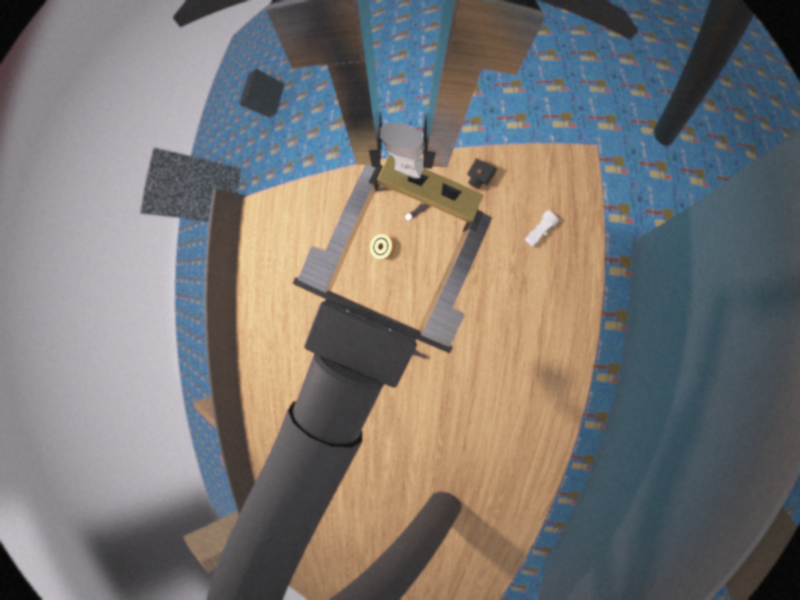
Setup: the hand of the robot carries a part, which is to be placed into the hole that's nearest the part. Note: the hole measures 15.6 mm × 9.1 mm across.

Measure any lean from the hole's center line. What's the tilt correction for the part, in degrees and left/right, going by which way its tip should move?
7° left
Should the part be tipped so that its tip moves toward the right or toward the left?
Its tip should move toward the left.
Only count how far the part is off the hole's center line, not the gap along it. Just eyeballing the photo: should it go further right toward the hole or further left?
It should go further right.
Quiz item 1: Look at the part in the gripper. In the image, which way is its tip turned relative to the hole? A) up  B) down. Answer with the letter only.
B
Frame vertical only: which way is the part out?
Toward the top
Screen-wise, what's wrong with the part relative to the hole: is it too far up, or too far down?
It's too far up on the screen.
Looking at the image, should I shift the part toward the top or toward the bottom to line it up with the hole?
Shift it toward the bottom of the image.
